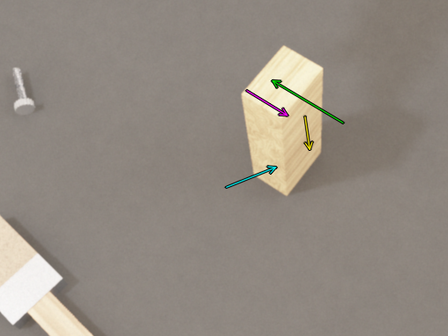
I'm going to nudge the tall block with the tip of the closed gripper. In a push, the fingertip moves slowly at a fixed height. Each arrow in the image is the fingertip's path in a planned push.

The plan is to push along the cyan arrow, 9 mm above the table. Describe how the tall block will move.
It slides along with almost no turn.
